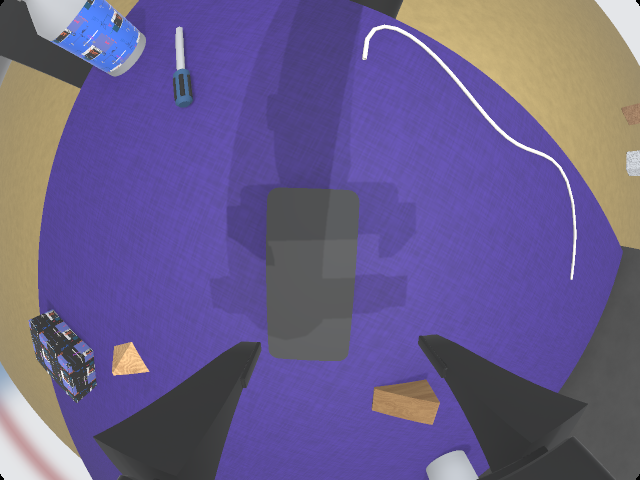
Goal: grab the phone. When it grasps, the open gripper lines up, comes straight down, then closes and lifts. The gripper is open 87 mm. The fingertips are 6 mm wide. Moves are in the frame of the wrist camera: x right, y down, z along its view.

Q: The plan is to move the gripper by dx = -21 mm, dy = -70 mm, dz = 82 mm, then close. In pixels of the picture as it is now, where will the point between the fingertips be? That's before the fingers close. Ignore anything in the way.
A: (309, 223)

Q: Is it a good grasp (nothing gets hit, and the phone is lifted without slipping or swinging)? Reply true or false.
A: true
